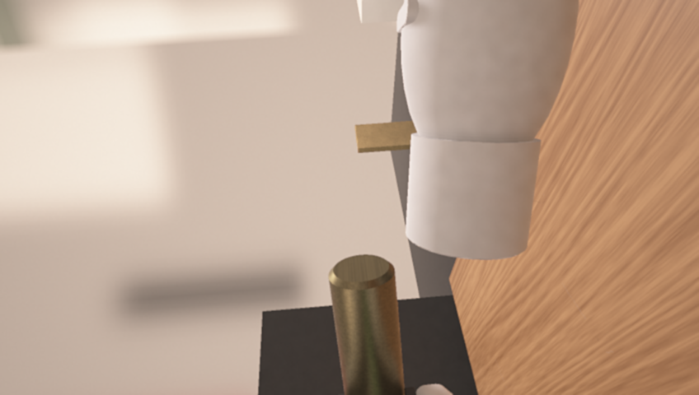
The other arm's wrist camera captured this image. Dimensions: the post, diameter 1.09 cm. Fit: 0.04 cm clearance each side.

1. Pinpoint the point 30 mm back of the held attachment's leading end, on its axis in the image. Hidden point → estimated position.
(483, 32)
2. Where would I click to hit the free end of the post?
(360, 267)
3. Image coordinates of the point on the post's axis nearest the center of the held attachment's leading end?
(358, 245)
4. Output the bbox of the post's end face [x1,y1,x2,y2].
[333, 254, 389, 281]
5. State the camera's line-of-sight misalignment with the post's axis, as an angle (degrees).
62 degrees
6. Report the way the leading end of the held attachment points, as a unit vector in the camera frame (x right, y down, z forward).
[-0.02, 0.97, 0.23]
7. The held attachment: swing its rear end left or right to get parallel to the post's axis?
Left
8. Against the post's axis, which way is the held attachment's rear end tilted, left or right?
Right
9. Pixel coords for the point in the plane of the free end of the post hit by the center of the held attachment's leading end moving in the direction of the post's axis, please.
(464, 261)
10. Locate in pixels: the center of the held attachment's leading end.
(464, 238)
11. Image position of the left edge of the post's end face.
(333, 268)
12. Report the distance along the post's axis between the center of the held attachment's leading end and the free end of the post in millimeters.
3.9 mm
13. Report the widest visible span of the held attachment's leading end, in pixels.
122 px
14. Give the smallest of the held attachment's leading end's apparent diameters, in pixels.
37 px
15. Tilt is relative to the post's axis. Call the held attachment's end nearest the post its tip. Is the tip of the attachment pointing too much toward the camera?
Yes
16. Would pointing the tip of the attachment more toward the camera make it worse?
Yes
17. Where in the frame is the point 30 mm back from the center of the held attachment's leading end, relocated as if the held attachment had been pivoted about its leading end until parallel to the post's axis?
(460, 31)
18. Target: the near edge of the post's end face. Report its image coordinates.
(358, 281)
